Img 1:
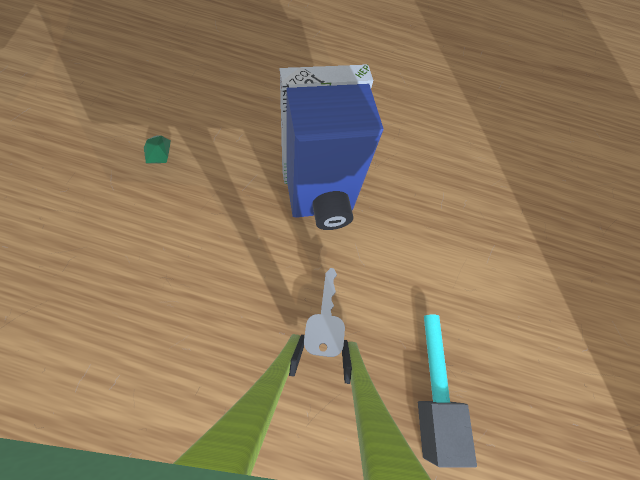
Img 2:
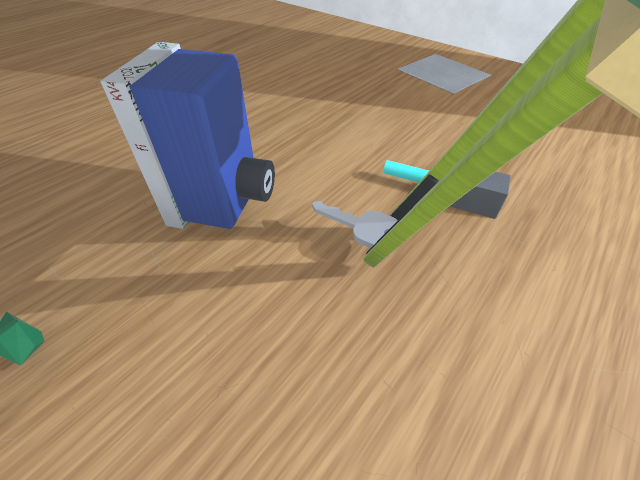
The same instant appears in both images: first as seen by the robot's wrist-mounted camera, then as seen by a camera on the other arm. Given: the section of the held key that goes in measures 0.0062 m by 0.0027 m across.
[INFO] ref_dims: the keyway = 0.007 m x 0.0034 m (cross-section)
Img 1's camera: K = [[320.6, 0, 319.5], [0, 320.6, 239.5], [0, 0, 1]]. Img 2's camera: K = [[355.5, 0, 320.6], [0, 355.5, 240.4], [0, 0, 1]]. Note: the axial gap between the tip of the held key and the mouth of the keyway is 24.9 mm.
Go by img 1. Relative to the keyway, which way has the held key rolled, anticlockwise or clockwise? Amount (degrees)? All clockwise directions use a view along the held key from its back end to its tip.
Can't tell exactly from this view: somewhere between 1 degree clockwise and 28 degrees anticlockwise. A closer look or another angle would help.
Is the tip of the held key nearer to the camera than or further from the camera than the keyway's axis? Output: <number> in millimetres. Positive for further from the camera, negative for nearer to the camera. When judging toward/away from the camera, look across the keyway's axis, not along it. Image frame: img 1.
+4.3
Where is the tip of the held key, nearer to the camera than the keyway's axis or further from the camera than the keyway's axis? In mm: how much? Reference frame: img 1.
further, 4.3 mm
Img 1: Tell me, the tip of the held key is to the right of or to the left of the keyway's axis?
left
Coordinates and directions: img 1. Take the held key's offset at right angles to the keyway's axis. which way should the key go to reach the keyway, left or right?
right
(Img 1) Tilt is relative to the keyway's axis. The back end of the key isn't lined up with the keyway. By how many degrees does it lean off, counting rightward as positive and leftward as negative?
-17°
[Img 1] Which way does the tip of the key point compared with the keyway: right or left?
Right
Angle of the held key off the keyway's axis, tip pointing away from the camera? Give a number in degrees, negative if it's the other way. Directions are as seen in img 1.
+3
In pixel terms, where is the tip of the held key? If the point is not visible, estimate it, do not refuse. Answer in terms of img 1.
(332, 269)
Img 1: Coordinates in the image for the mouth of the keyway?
(334, 221)
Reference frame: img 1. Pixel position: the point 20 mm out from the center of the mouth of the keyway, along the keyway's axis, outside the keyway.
(342, 255)
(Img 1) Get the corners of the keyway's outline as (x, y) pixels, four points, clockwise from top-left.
(329, 220), (341, 219), (340, 222), (328, 223)
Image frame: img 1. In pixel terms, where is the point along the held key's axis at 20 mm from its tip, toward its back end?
(327, 306)
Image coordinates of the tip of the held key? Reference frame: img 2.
(313, 204)
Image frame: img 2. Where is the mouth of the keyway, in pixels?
(268, 181)
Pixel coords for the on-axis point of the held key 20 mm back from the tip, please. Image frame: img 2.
(349, 219)
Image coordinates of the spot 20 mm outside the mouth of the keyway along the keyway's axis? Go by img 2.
(306, 187)
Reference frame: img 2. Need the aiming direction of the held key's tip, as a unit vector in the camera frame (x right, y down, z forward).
[-0.87, -0.38, 0.32]
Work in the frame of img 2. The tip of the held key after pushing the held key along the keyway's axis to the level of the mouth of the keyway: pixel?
(265, 196)
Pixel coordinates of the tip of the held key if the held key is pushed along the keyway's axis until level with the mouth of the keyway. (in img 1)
(323, 227)
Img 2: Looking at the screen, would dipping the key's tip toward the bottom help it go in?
Yes
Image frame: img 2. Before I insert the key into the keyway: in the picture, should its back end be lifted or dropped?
Lifted
